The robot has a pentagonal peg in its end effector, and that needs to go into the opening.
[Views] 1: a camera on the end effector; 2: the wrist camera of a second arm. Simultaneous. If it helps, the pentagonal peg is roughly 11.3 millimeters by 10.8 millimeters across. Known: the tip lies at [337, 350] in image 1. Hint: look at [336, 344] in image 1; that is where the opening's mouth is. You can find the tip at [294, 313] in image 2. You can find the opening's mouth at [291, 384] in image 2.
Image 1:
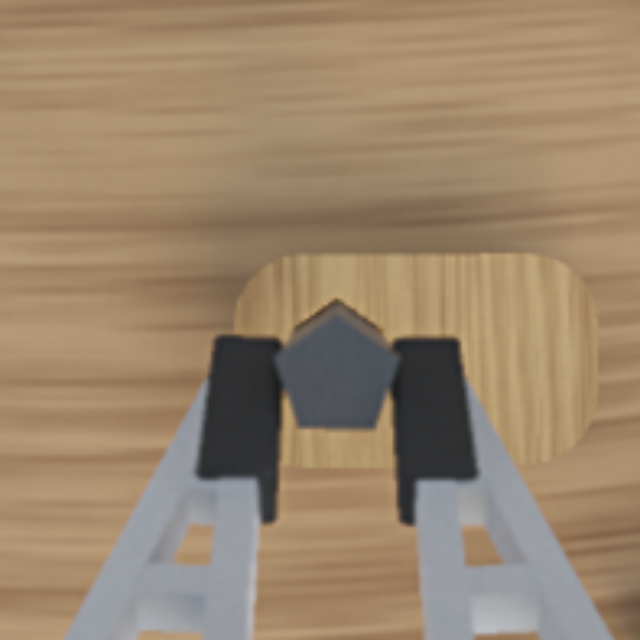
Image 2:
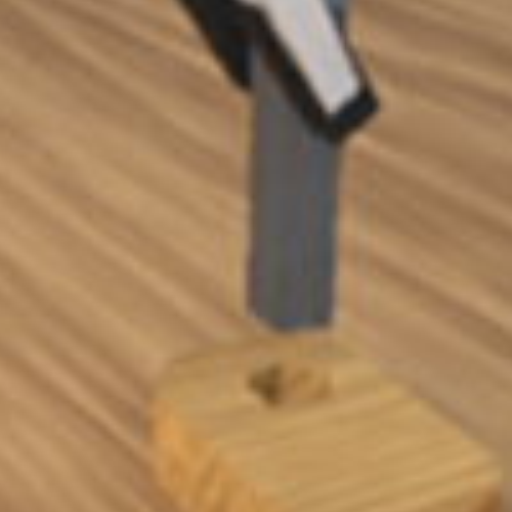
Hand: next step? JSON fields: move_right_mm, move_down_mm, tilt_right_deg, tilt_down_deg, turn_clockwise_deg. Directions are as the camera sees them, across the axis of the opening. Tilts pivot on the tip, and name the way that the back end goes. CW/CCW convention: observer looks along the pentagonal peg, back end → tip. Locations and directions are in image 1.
{"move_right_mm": -0.1, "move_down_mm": -0.1, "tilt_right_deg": 0, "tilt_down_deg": 0, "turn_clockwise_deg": 0}
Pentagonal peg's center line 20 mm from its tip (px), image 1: [337, 362]
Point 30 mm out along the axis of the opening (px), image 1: [336, 361]
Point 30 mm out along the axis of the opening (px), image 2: [300, 159]
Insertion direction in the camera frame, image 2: [-0.03, 0.89, 0.46]
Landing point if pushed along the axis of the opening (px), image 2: [291, 384]
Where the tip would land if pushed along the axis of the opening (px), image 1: [337, 345]
